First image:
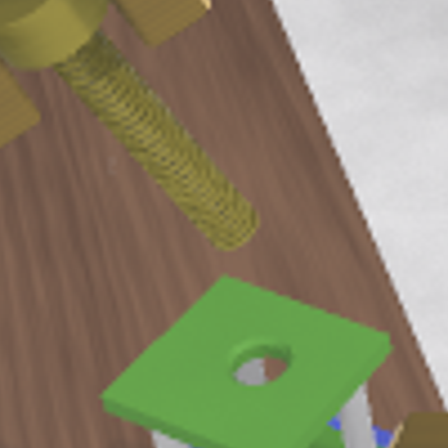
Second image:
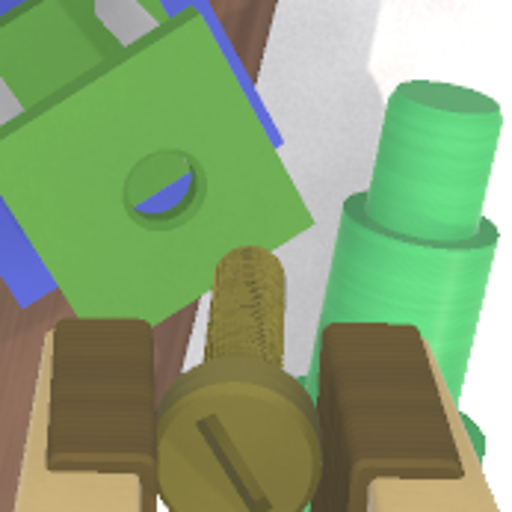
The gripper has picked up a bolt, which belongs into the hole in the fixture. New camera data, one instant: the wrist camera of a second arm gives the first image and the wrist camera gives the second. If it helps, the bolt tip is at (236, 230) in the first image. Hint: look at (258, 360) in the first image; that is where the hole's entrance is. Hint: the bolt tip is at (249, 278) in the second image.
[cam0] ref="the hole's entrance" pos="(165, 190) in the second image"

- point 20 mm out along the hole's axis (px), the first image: (233, 263)
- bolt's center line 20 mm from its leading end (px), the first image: (155, 137)
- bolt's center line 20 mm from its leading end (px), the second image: (244, 347)
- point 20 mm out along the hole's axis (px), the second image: (219, 256)
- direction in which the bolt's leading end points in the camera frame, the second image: [0.11, -0.36, 0.93]
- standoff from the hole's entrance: 25.8 mm
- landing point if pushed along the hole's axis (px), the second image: (177, 191)
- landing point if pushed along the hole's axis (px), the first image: (268, 357)

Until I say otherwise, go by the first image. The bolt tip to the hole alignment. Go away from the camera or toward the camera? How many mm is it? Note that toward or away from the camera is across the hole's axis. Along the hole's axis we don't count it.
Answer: toward, 0.2 mm

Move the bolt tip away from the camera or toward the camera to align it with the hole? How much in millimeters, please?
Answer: toward, 0.2 mm

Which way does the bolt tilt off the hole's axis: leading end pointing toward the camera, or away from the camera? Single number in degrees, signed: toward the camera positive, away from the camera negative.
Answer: -1

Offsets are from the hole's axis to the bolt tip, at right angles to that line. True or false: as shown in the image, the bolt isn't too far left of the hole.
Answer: True

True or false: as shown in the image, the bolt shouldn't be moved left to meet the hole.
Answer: False
